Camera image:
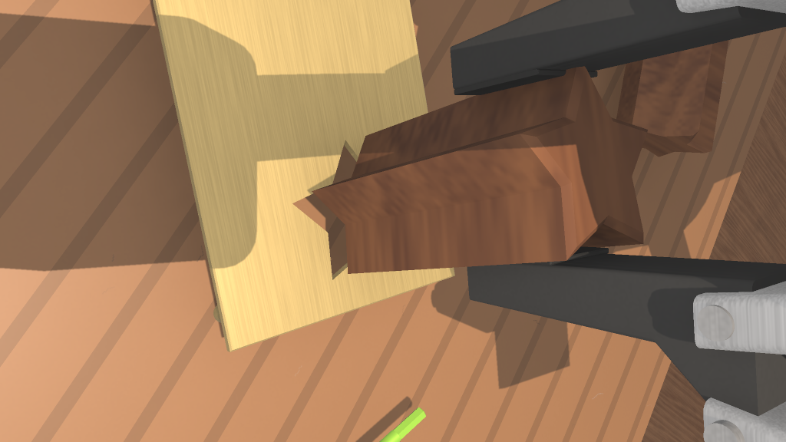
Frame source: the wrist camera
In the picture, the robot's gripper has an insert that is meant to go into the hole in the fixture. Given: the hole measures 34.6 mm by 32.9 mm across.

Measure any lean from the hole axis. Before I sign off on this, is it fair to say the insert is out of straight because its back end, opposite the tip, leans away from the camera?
Yes
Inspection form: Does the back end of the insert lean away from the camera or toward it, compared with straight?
The back end leans 2° away from the camera.
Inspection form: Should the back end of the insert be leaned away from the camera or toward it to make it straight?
The back end should be leaned 2° toward the camera.
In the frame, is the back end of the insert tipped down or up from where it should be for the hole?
up
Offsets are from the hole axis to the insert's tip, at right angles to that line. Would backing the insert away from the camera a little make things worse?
Yes
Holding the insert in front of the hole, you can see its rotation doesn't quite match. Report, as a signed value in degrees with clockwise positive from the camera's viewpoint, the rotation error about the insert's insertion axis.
+6 degrees
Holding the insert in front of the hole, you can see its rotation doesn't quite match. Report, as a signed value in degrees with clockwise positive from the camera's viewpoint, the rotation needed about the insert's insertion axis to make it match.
-6 degrees
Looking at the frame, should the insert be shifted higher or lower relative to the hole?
Lower
